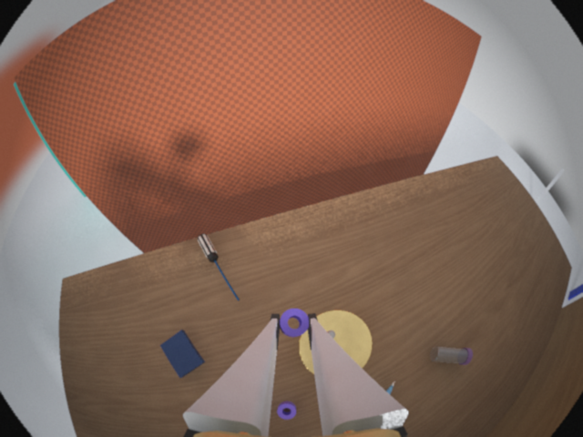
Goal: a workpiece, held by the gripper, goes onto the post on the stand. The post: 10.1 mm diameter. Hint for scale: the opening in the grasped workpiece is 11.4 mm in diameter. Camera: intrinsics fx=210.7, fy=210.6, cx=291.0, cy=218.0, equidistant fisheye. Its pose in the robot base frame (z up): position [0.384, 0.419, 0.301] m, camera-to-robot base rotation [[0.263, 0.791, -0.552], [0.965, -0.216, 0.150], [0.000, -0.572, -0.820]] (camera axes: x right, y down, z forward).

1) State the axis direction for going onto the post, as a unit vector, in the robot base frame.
[0.00, 0.00, -1.00]

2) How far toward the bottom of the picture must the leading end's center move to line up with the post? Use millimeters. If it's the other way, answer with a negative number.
8.1

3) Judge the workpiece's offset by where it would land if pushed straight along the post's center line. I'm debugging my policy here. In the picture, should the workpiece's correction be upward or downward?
Downward

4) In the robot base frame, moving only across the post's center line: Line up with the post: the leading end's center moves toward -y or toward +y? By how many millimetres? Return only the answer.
+y, 37.5 mm

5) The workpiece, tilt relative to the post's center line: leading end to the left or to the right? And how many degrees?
Left, 6°

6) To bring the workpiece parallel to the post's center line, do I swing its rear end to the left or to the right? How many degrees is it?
Left, 6°

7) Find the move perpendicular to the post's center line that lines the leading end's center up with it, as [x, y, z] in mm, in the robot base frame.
[18.6, 37.5, 0.0]

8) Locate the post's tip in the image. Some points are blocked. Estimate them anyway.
(331, 334)

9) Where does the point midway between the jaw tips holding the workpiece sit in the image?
(293, 322)

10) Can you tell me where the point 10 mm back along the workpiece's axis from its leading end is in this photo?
(294, 322)

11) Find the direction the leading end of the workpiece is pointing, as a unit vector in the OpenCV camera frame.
[-0.10, 0.57, 0.82]

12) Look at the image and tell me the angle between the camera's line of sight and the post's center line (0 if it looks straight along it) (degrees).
11°

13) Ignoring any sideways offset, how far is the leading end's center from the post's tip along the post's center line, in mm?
Hard to tell from nearly end-on: roughly 31 to 55 mm. A side view would help.

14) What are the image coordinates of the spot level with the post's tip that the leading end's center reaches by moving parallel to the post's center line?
(292, 328)

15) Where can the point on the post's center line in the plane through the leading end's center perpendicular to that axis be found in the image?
(340, 331)

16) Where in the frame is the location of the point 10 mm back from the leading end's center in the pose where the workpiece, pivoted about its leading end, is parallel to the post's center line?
(292, 322)
